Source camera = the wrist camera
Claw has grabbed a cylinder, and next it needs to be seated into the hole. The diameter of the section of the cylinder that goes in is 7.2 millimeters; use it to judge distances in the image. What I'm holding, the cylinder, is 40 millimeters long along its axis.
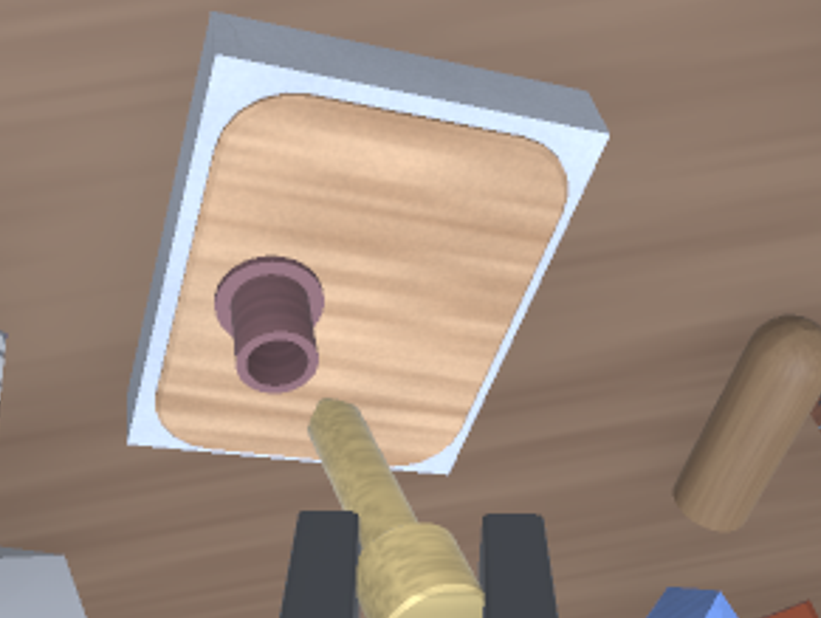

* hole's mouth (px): [277, 363]
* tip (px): [324, 404]
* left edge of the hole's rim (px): [246, 367]
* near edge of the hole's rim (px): [273, 340]
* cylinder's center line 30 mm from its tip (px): [404, 565]
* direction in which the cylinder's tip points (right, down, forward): [-0.35, -0.59, 0.73]
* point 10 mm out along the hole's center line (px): [285, 419]
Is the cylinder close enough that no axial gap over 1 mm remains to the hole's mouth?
yes
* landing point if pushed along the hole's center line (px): [324, 402]
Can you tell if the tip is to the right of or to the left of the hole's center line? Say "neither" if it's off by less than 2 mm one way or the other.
right
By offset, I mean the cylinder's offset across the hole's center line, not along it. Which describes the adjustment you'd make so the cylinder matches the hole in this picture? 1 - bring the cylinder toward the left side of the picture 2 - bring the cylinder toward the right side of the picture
1
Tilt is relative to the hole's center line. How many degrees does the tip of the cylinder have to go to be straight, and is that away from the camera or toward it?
5°, toward the camera
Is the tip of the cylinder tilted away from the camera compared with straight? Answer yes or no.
yes
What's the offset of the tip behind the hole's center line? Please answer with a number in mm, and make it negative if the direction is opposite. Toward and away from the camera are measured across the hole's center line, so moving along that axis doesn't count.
8
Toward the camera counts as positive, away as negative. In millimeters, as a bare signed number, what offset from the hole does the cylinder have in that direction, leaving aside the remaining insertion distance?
-8
